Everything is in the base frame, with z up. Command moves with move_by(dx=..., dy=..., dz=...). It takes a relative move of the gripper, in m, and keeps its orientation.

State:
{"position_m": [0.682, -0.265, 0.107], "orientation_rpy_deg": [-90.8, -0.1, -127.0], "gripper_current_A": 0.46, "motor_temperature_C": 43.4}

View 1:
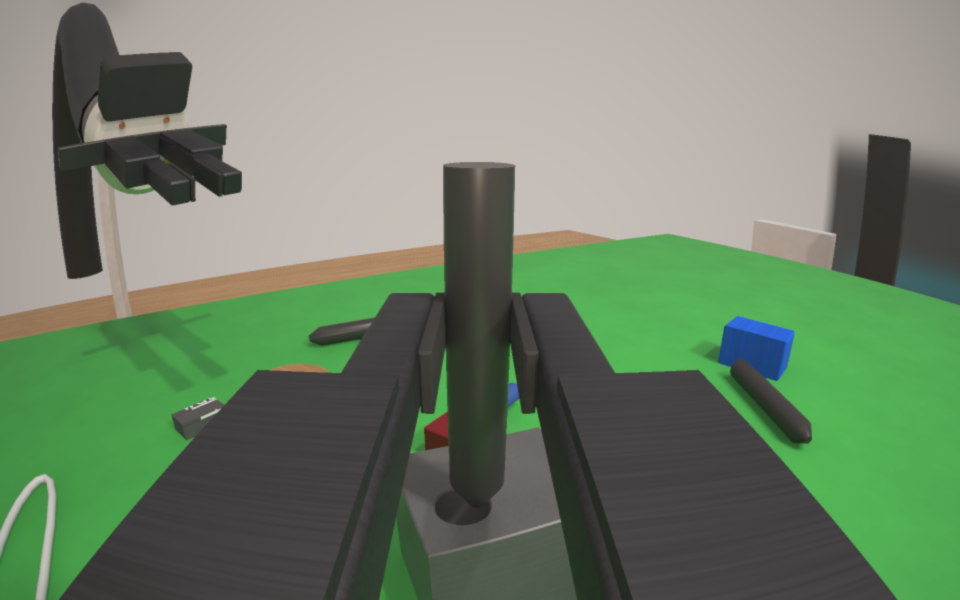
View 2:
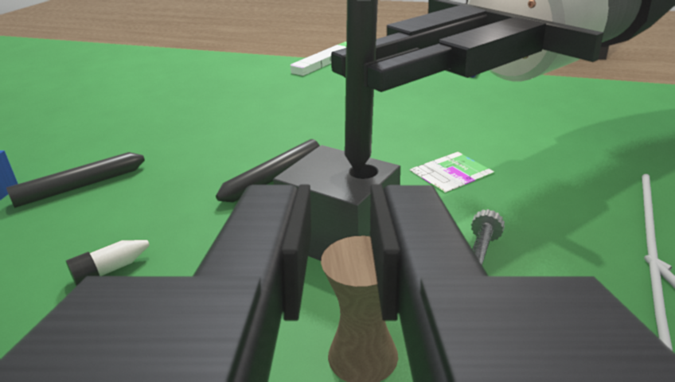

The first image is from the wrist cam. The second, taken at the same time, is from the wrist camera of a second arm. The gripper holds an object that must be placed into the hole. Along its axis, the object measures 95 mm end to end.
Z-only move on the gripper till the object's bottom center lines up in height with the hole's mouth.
move_by(dx=0.000, dy=0.000, dz=0.000)

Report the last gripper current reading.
0.46 A
